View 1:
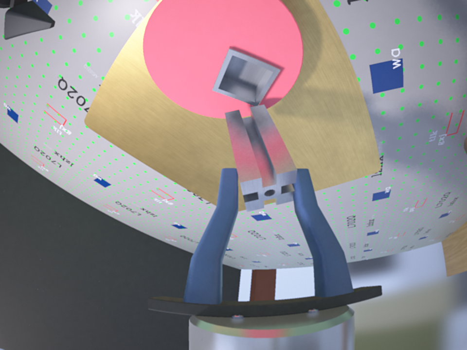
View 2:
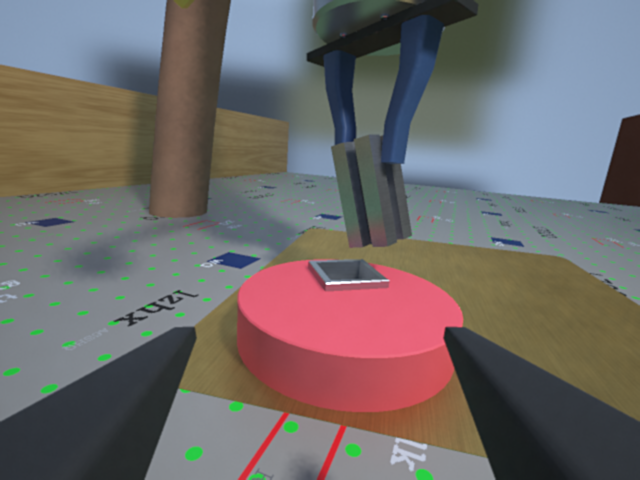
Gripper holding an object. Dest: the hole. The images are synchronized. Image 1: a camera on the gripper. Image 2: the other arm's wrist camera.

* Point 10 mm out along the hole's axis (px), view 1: (243,87)
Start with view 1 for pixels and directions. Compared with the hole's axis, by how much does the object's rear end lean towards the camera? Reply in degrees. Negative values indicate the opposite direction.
8
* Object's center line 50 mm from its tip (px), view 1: (262,171)
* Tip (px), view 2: (380,241)
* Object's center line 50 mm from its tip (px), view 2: (367,166)
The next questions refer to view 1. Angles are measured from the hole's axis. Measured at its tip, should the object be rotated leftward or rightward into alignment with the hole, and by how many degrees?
Rightward, 14°
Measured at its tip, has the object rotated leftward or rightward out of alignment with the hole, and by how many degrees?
Leftward, 14°
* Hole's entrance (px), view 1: (244,80)
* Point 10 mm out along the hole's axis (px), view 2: (348,254)
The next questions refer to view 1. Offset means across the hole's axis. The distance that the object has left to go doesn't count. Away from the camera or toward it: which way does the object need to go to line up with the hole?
toward
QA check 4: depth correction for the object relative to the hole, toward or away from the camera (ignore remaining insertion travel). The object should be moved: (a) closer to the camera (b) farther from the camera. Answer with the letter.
a
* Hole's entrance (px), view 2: (346,269)
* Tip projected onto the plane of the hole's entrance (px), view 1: (247,114)
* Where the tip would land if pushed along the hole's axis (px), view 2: (378,260)
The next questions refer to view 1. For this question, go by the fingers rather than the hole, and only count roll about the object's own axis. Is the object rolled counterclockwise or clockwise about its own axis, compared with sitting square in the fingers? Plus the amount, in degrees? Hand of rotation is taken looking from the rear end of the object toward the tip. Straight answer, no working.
Counterclockwise, 9 degrees
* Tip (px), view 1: (246,124)
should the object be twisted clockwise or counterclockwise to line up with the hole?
clockwise
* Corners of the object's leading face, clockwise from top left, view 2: (349,247), (375,237), (412,235), (387,246)
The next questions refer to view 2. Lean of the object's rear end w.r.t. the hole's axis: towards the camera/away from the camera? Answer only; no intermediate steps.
Away
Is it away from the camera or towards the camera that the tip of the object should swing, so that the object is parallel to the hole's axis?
Away
